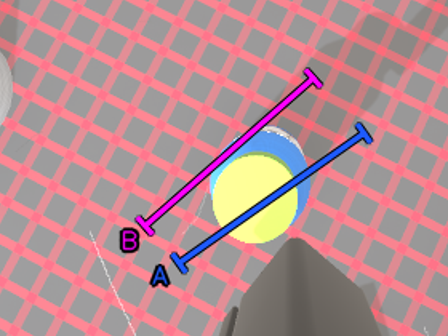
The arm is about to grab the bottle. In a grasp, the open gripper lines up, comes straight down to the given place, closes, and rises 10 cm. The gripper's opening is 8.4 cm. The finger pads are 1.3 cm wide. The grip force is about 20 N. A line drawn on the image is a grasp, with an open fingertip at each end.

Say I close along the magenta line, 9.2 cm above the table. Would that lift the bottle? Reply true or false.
false
